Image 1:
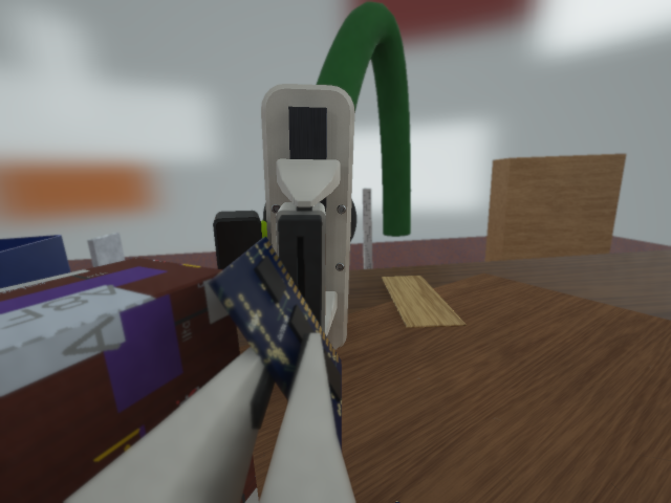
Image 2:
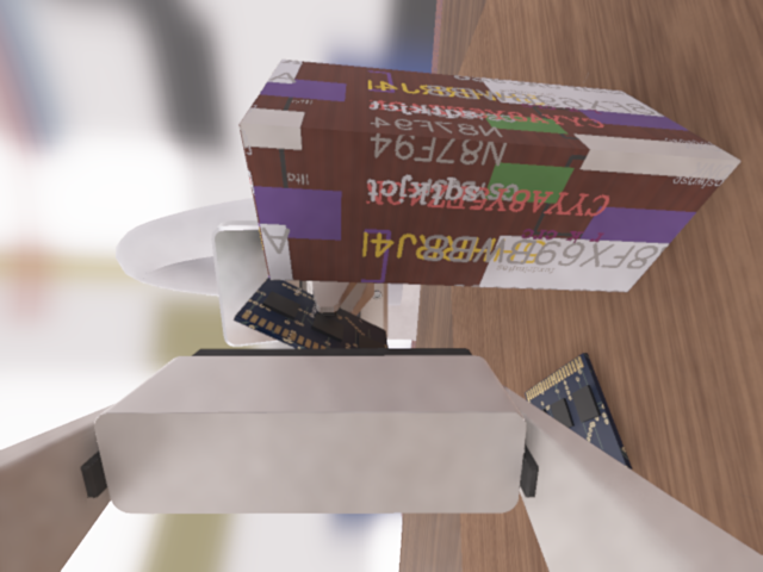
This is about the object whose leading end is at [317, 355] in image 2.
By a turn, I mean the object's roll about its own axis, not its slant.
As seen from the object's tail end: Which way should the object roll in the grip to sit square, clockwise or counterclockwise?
Clockwise
